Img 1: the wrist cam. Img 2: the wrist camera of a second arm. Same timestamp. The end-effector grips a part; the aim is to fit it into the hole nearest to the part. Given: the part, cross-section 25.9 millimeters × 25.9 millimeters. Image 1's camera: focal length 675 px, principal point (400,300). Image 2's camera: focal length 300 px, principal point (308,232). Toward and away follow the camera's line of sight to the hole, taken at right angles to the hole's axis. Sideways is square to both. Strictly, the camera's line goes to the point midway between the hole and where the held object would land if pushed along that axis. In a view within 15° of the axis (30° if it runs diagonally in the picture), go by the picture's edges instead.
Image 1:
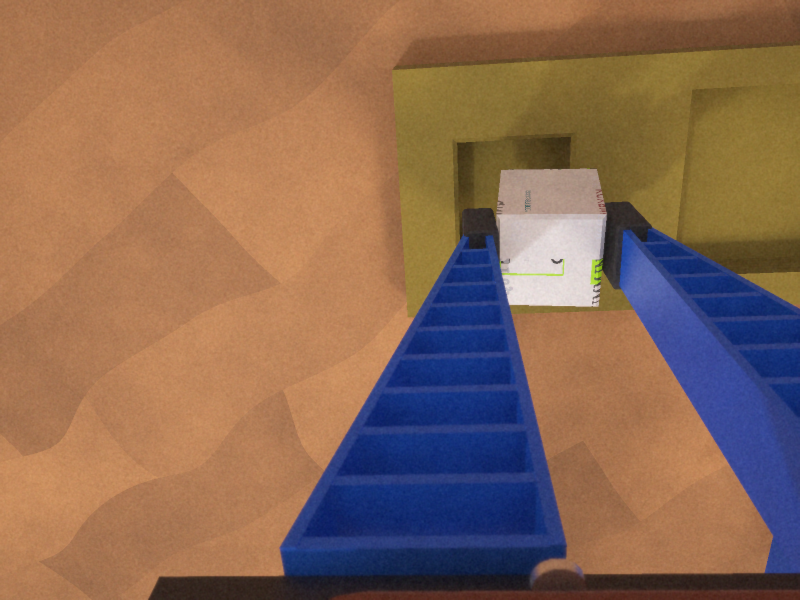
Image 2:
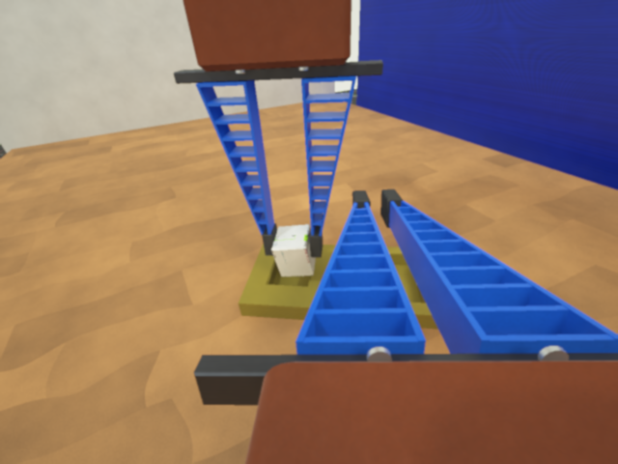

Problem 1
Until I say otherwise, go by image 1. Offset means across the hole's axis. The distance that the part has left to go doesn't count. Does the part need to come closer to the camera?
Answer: Yes.
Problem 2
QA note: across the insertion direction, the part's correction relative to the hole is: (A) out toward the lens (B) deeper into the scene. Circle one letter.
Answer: A
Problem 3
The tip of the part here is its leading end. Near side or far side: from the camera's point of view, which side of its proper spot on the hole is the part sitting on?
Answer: Far side
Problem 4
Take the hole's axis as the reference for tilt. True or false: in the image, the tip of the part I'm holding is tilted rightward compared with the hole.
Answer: True
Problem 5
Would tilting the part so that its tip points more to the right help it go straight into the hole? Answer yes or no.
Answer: no
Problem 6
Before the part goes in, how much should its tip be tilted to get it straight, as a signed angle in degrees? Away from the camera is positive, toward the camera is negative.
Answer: +4°
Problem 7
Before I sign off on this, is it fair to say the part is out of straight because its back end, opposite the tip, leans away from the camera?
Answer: Yes
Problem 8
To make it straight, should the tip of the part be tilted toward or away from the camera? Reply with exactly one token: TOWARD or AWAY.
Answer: AWAY
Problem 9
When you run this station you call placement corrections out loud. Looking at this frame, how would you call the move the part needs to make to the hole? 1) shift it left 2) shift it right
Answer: 1
